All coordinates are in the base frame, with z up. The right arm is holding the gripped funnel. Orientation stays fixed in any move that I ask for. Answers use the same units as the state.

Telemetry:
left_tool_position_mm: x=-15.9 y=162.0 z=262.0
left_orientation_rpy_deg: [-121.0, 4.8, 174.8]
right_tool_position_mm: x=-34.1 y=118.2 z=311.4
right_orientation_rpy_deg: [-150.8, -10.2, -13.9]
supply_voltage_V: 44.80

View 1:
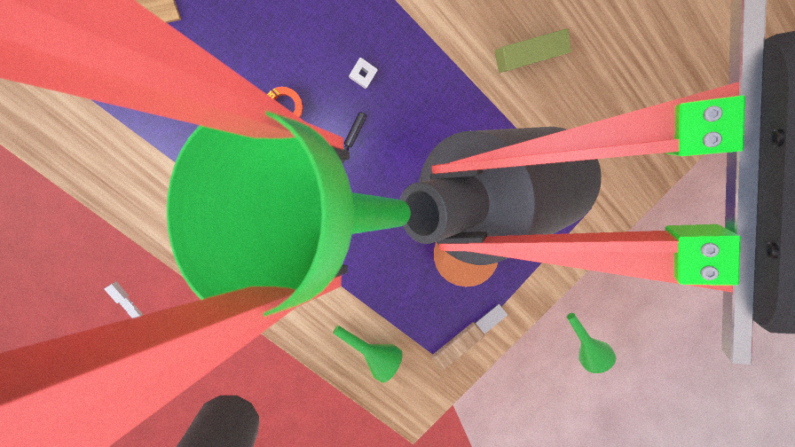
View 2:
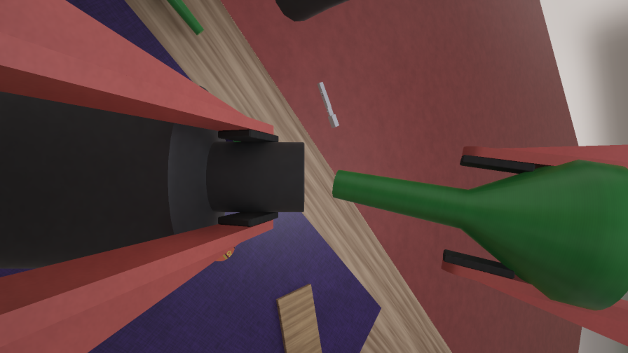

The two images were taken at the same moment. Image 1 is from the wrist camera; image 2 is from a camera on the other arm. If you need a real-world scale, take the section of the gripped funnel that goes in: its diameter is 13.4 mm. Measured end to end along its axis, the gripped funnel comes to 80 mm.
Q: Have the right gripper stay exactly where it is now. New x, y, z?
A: x=-34.1 y=118.2 z=311.4
